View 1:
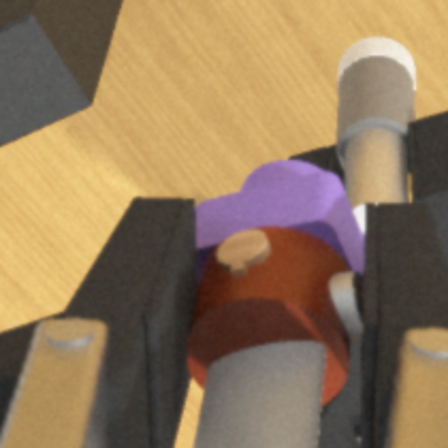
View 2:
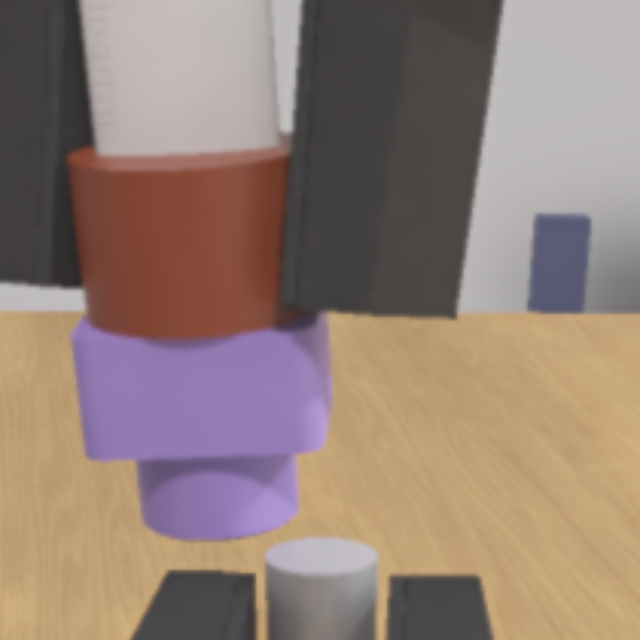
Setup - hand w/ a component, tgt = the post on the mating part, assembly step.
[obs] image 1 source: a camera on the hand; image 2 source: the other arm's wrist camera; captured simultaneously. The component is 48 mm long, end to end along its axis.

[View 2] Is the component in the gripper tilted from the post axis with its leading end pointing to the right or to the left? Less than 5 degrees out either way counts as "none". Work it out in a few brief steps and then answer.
Leading end at (220, 514)
30 mm back along its center line: (190, 166)
If it were straight, that would be at (211, 164)
The difference has a component of 21.4 px to the left
At about 12.31 px/mm, that's 21.4 / 12.31 = 1.7 mm
Its tail end leans asin(1.7 / 30) = 3° that way, so its leading end points to the right
=> none
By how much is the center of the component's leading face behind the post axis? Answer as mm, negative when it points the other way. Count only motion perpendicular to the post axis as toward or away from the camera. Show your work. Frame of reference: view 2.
View 2: leading end at (220, 514), post at (321, 555)
View 1: leading end at (290, 200), post at (376, 230)
Let g be the gap along the axis, d the offset away from view 2's camera, and s the offset to the right in view 2
s ≈ -8.5 mm
In view 2 it looks 3.7 mm out along the axis: 0.94 g + 0.33 d + 0.01 s = 3.7
In view 1 it looks -4.2 mm out along the axis: 0.57 g - 0.75 d - 0.33 s = -4.2
Solving: g = 0.6 mm, d = 9.8 mm
=> 9.8
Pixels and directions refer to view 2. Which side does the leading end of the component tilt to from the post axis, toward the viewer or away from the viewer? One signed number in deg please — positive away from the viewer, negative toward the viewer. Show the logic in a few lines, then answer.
If it were straight, the component would be seen about 72° from end-on
It's seen about 70° from end-on
Its tail end leans 72 - 70 = 2° toward the viewer, so its leading end points away from the viewer
=> 2
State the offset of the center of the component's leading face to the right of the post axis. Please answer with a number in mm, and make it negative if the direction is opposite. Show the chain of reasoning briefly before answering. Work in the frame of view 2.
Leading end at (220, 514), post at (321, 555)
Gap along the axis ≈ 0.6 mm
Pushed straight on, it lands at (220, 520)
Its miss has a component of 99.7 px to the left
Scale that way ≈ 11.69 px/mm
Offset = 99.7 / 11.69 = 8.5 mm
=> -8.5
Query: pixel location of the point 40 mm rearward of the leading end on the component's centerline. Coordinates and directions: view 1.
(258, 412)
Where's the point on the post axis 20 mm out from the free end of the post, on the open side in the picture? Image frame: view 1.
(376, 321)
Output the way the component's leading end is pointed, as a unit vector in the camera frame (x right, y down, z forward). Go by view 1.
[0.09, -0.63, 0.77]
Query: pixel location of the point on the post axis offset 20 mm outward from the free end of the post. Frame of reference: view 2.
(320, 317)
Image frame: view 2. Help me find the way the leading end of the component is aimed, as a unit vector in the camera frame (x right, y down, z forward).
[0.05, 0.91, 0.41]
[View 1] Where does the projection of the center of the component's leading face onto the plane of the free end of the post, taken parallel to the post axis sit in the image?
(290, 197)
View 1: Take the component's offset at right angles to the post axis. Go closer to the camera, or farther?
Farther.
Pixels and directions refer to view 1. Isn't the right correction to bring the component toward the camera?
No
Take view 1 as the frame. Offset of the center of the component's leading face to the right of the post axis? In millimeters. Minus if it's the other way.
-12.0
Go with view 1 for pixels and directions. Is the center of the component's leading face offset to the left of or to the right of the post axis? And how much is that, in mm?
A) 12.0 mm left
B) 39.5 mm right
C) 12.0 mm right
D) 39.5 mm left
A
